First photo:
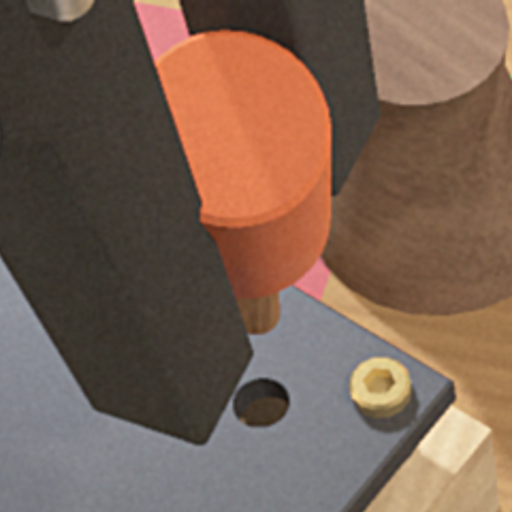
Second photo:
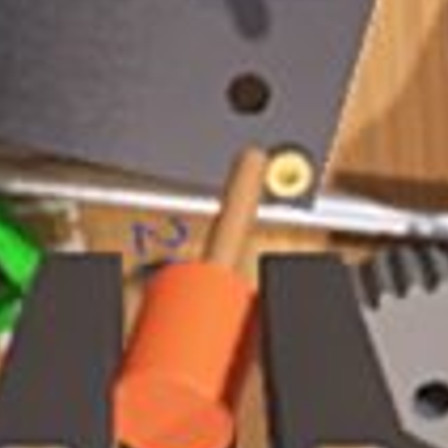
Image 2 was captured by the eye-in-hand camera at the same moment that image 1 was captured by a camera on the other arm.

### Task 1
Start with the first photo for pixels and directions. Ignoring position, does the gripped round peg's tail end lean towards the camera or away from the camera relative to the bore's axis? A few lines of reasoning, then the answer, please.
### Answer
Tip at (256, 311)
30 mm back along its center line: (240, 201)
If it were straight, that would be at (187, 90)
The difference has a component of 104.8 px towards the camera
At about 10.17 px/mm, that's 104.8 / 10.17 = 10.3 mm
Its tail end leans asin(10.3 / 30) = 20° that way, so its tip points away from the camera
Answer: Towards
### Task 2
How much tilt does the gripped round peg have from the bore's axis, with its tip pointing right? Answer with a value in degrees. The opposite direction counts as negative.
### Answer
-3
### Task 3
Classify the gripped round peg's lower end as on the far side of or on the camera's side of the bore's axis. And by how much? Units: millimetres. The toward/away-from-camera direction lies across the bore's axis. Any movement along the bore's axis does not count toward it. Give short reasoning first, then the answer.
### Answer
The first photo: tip at (256, 311), bore at (261, 402)
The second photo: tip at (252, 165), bore at (248, 94)
Let g be the gap along the axis, d the offset away from the first photo's camera, and s the offset to the right in the first photo
s ≈ 2.3 mm
In the first photo it looks 8.3 mm out along the axis: 0.55 g + 0.83 d - 0.01 s = 8.3
In the second photo it looks 8.9 mm out along the axis: 0.33 g - 0.51 d + 0.8 s = 8.9
Solving: g = 18.2 mm, d = -2.0 mm
Answer: Camera's side, 2.0 mm
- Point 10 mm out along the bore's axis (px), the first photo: (243, 349)
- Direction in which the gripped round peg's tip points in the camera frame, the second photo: [0.23, -0.68, 0.70]
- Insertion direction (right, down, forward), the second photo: [0.00, -0.49, 0.87]
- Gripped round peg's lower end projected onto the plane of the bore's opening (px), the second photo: (247, 116)
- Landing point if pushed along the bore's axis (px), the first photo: (287, 412)
